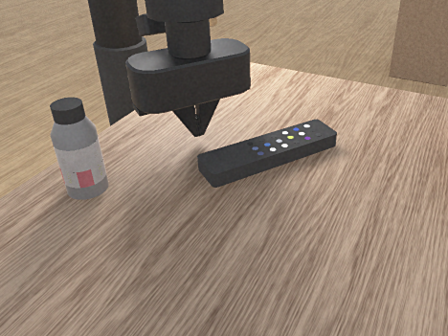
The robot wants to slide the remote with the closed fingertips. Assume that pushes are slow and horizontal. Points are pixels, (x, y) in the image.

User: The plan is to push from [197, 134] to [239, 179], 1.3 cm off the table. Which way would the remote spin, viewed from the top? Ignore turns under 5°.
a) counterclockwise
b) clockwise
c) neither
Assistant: a
